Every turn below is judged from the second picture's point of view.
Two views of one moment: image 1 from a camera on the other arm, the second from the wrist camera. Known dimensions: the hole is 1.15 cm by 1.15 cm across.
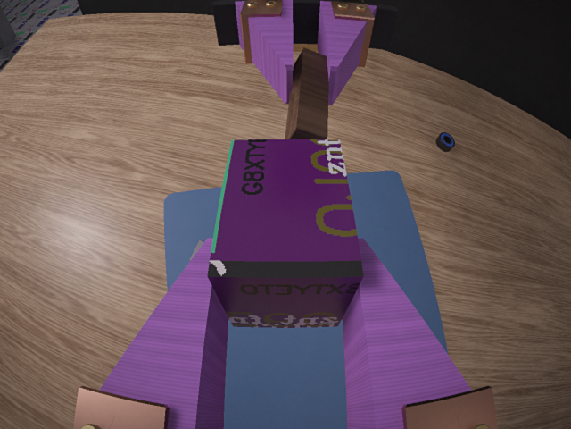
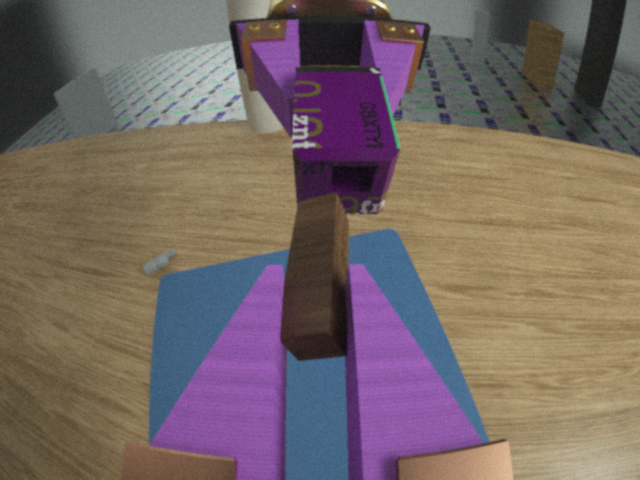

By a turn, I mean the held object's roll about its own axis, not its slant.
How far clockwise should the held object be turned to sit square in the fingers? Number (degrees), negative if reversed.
21.0
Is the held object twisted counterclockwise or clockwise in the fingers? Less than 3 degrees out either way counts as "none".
counterclockwise
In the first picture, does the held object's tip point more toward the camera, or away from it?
toward
